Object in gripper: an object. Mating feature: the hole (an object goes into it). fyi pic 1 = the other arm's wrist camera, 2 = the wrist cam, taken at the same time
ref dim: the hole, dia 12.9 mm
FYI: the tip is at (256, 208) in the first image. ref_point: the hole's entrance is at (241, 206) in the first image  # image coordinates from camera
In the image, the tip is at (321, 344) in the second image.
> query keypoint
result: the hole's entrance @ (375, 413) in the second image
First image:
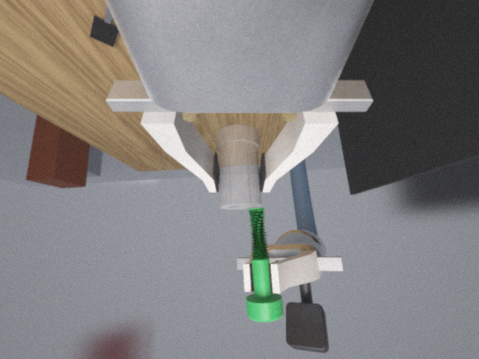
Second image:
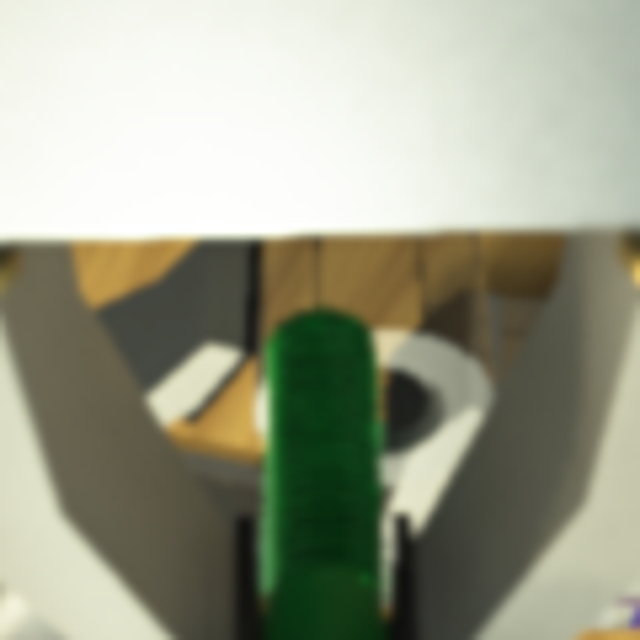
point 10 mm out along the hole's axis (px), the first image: (241, 222)
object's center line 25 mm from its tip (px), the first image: (259, 246)
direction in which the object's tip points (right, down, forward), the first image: [-0.07, -0.97, 0.23]
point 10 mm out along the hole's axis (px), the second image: (378, 484)
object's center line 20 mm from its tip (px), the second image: (324, 492)
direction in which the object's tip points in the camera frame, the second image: [-0.01, -0.86, 0.51]
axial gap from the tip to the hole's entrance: 1 mm
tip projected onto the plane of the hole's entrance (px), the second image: (321, 338)
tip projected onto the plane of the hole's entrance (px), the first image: (256, 207)
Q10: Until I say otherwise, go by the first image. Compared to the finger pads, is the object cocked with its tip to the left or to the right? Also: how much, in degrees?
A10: 0 degrees
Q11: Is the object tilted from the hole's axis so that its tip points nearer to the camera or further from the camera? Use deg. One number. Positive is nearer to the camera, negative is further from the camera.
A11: 1
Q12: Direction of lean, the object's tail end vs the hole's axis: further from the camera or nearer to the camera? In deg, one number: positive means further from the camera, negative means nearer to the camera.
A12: 1
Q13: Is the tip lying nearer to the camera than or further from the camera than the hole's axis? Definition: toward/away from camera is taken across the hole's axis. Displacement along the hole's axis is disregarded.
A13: further
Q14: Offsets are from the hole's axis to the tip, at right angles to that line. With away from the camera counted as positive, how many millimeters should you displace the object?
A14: -9 mm
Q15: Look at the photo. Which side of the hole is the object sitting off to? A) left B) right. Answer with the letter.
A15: B
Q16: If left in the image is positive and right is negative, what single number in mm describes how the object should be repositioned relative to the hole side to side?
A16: +10 mm
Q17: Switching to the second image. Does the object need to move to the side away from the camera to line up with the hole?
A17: Yes
